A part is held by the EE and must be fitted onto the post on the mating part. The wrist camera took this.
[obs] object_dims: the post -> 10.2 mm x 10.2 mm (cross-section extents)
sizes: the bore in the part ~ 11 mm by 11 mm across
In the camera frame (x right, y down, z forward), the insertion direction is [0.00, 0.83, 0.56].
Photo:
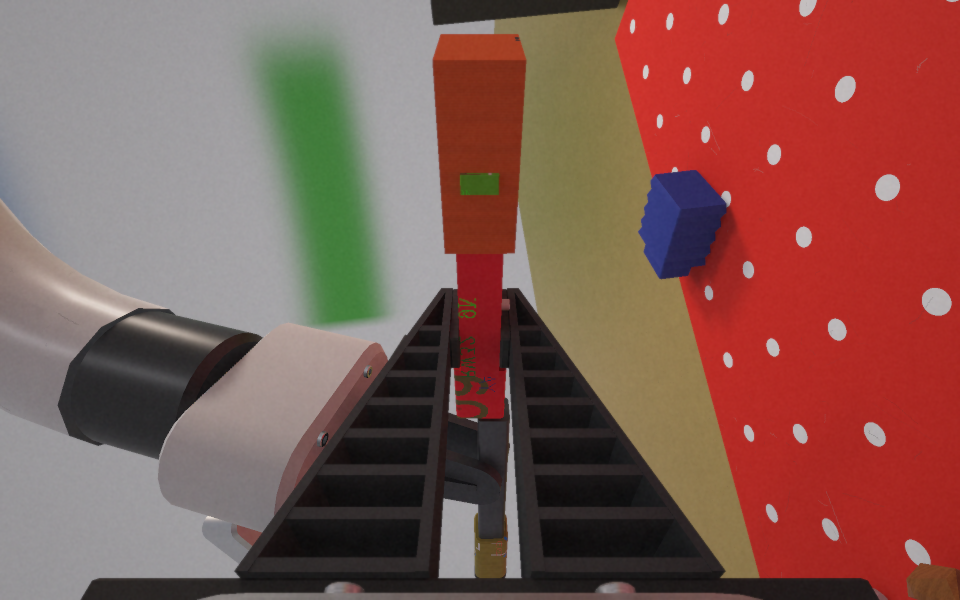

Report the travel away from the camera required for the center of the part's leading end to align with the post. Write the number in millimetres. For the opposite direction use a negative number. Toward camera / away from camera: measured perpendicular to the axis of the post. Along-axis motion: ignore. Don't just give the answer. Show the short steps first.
Leading end at (480, 399), post at (493, 409)
Gap along the axis ≈ 4.6 mm
Pushed straight on, it lands at (480, 409)
Its miss has a component of 0.6 px nearer to the camera
Scale that way ≈ 2.35 px/mm
Offset = 0.6 / 2.35 = 0.3 mm
So: 0.3
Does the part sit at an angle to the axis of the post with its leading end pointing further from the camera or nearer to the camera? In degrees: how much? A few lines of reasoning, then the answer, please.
Leading end at (480, 399)
50 mm back along its center line: (479, 273)
If it were straight, that would be at (479, 259)
The difference has a component of 12.2 px nearer to the camera
At about 1.98 px/mm, that's 12.2 / 1.98 = 6.2 mm
Its tail end leans asin(6.2 / 50) = 7° that way, so its leading end points further from the camera
So: Further, 7 degrees
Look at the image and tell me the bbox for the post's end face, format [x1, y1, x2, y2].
[477, 397, 510, 421]
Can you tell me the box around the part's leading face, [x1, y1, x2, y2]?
[456, 381, 503, 418]
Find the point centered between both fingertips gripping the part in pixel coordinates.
(480, 302)
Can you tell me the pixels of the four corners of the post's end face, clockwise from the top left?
(477, 397), (508, 397), (510, 421), (477, 421)
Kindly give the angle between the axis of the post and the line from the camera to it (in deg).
43 degrees
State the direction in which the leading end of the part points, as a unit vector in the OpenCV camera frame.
[0.00, 0.76, 0.65]
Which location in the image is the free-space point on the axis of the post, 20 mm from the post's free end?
(494, 362)
